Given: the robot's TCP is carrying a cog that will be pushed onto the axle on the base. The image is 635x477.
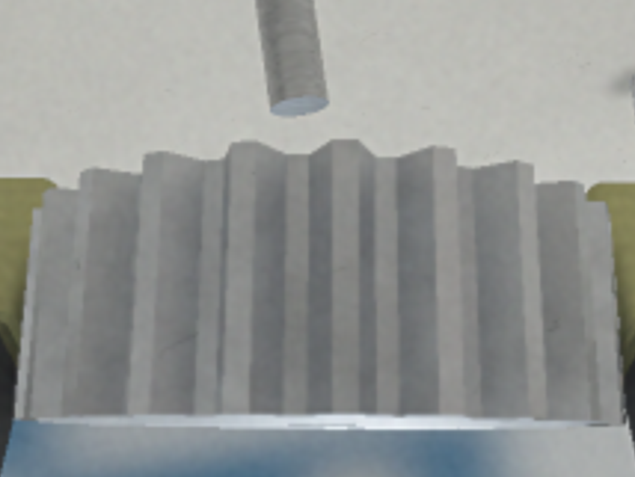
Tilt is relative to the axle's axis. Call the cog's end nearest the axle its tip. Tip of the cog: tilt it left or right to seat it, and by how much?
Left by 8°

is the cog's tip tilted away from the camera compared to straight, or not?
yes

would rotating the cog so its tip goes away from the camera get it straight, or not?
no

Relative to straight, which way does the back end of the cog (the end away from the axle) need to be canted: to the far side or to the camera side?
Far side

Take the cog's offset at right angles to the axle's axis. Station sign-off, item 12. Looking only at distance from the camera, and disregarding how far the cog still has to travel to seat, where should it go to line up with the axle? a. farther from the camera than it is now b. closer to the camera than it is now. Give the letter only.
a

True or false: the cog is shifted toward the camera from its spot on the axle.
True
